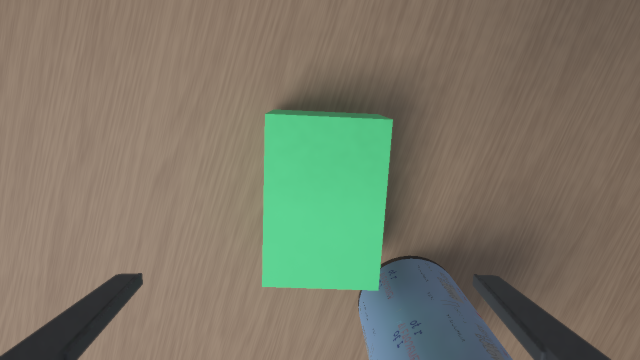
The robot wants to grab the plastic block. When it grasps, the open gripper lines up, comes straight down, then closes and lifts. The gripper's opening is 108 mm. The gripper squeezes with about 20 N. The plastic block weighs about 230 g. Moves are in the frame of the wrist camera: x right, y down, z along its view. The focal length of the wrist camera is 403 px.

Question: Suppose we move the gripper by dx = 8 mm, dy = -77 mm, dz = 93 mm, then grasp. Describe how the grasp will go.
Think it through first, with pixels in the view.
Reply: Open fingertips: (230, 98) and (423, 101)
Their height above the table: 13 mm
Way in: clear.
Between the pads: nothing. They close 4 mm to the side of it.
Answer: The fingers miss it, and close on air.

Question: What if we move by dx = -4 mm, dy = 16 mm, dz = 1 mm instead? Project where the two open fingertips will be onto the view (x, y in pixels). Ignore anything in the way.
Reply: (131, 325) and (458, 325)

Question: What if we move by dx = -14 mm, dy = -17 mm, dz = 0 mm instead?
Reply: (100, 225) and (430, 227)

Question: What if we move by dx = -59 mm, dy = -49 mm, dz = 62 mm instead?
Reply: (76, 144) and (302, 146)

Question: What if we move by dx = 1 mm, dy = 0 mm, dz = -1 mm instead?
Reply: (145, 279) and (478, 280)
